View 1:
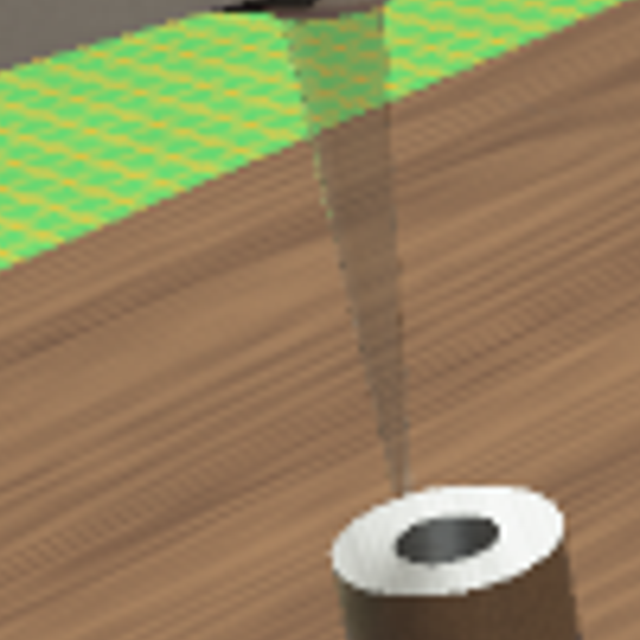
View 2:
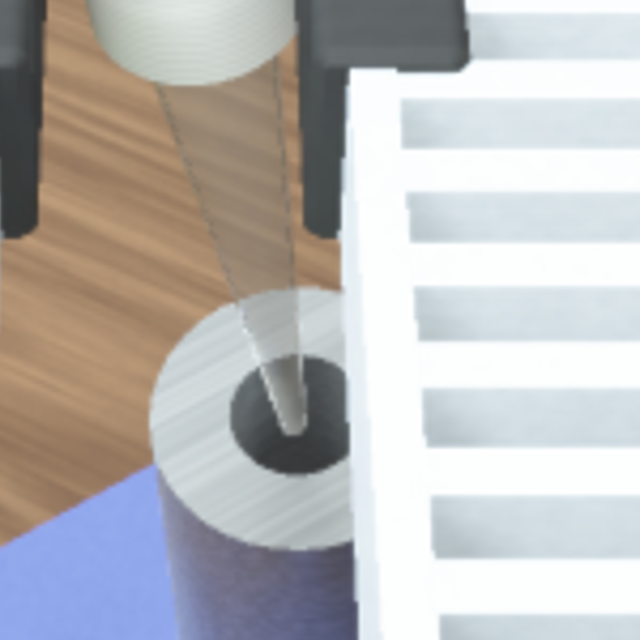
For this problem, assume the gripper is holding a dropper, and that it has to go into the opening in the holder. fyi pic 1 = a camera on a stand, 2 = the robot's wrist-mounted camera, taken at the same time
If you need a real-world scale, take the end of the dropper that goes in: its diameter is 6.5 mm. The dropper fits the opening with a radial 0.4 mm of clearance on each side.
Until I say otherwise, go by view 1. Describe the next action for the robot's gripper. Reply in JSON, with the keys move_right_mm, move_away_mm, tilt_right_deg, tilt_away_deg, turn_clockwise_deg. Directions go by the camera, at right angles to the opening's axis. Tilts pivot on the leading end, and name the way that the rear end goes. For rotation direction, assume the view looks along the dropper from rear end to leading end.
{"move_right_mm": 2.4, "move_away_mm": -1.2, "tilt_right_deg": -2, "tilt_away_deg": -4, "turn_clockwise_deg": 0}
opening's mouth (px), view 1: (447, 539)
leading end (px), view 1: (402, 493)
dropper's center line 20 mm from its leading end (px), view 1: (360, 203)
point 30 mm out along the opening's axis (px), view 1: (372, 112)
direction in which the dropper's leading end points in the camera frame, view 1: [0.12, 0.90, 0.42]
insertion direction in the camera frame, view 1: [0.14, 0.86, 0.49]
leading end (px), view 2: (294, 424)
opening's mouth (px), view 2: (297, 414)
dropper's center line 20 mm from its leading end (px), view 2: (242, 187)
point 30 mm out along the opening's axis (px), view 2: (268, 47)
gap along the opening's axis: 3.3 mm
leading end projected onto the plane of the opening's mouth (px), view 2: (297, 459)
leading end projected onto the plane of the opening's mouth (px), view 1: (410, 537)
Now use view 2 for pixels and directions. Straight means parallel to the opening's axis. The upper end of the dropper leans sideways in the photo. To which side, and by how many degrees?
Left, 4°
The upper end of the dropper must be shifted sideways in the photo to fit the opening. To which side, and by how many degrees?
Right, 4°
